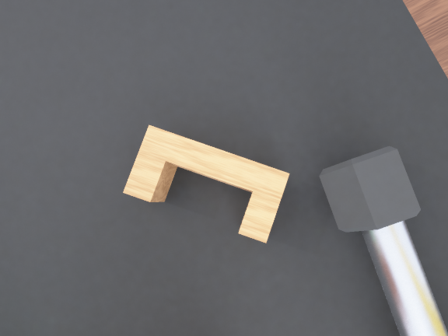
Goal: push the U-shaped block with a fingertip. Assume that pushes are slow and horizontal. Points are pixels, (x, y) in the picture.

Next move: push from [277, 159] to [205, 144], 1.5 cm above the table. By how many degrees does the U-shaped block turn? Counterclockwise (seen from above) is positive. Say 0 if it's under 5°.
0
